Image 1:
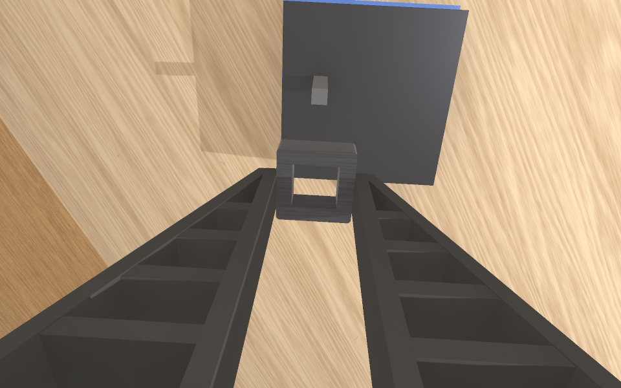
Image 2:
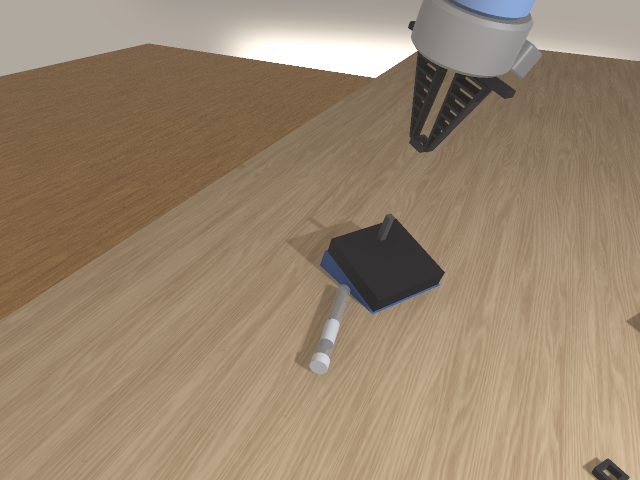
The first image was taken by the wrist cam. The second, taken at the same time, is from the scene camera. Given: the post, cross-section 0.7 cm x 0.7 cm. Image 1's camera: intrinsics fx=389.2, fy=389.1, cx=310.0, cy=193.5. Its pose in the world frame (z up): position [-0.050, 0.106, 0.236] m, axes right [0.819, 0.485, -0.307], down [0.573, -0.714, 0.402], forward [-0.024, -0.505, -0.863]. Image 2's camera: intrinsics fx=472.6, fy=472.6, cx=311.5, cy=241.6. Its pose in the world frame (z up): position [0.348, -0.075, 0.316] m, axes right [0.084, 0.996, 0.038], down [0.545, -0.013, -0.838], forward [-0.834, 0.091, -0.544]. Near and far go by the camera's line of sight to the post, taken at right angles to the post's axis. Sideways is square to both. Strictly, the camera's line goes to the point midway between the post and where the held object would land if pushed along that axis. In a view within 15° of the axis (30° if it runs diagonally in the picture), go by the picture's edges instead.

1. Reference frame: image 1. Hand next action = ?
It's lined up and straight, so slide it straight on.
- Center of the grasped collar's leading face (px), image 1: [315, 175]
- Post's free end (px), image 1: [319, 96]
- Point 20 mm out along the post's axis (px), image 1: [318, 107]
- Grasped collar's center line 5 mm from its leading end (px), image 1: [315, 184]
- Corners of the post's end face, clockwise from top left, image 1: [311, 88], [328, 89], [326, 105], [311, 104]
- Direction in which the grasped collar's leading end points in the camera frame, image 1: [0.03, -0.43, 0.90]
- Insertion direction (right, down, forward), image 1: [0.03, -0.43, 0.90]
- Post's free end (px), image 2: [390, 216]
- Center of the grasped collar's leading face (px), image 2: [420, 146]
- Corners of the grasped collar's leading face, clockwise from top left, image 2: [408, 142], [421, 139], [433, 150], [419, 153]
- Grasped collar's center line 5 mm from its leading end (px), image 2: [422, 142]
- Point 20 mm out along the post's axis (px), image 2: [396, 202]
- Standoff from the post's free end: 89.6 mm
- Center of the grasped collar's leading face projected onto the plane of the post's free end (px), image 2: [391, 216]
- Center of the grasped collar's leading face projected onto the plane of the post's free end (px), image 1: [320, 95]
